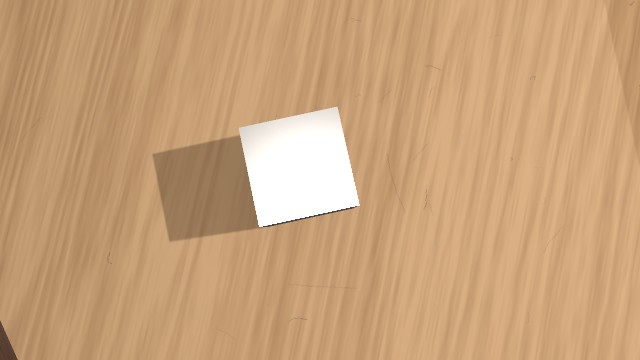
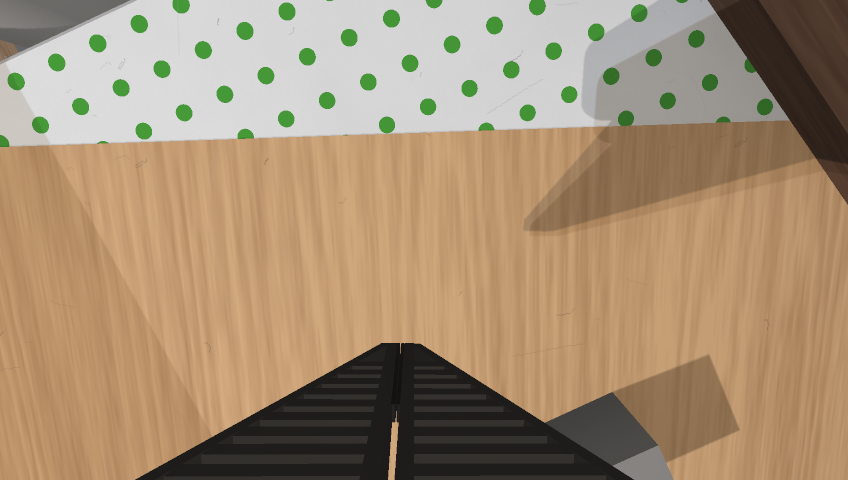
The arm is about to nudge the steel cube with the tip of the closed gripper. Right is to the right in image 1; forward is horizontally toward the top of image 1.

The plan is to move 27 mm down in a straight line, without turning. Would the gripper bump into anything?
No
